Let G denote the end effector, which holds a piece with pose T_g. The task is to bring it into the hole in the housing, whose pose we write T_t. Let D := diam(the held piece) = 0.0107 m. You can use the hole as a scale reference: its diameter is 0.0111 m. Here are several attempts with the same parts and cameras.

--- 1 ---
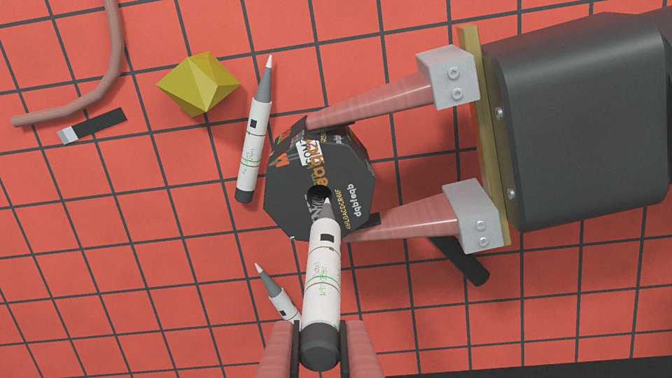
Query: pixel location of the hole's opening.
[319, 196]

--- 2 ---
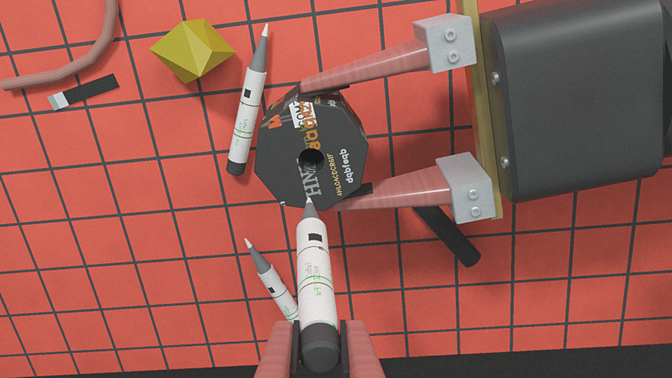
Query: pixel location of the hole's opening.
[311, 160]

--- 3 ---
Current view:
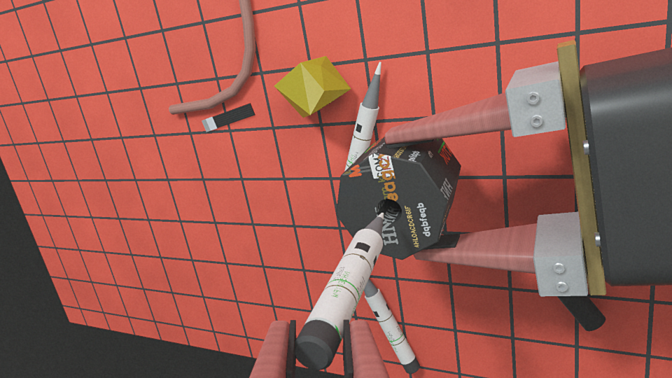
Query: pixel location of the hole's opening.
[389, 211]

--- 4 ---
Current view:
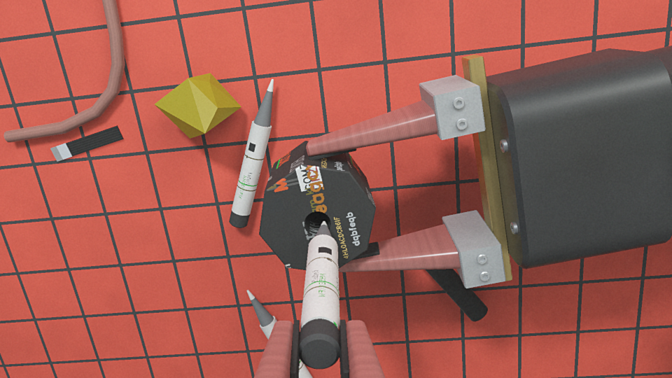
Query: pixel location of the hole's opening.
[317, 223]

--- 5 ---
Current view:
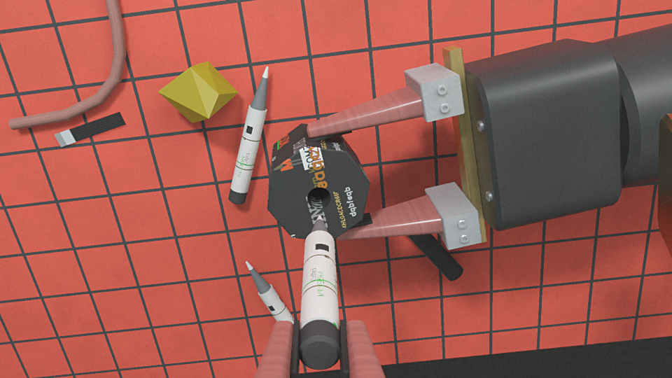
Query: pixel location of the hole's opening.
[319, 198]

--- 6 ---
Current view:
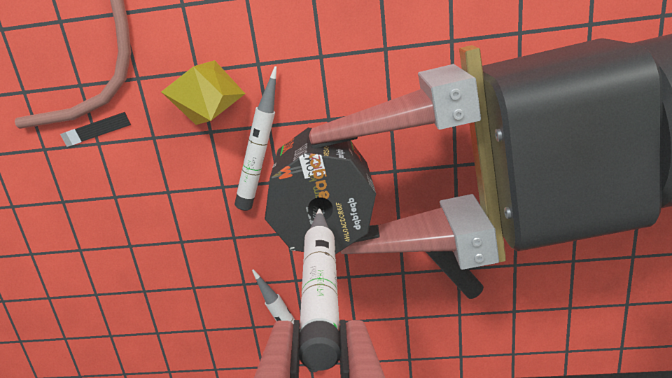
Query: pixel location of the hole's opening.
[320, 209]

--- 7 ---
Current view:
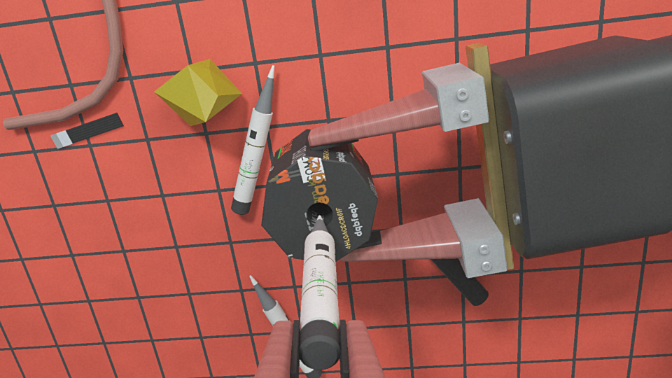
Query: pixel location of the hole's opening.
[319, 214]
